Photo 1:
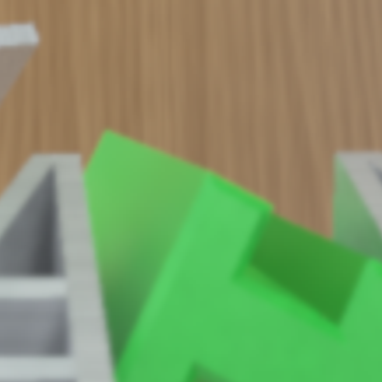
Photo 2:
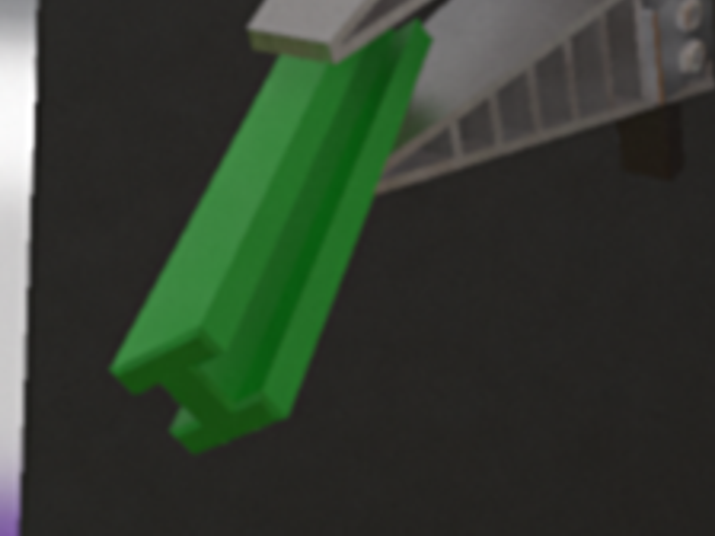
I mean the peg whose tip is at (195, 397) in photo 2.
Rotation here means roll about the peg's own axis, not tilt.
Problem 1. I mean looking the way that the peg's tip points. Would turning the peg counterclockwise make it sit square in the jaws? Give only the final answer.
yes
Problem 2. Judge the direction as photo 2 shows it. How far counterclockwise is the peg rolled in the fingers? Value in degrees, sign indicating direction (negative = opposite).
28
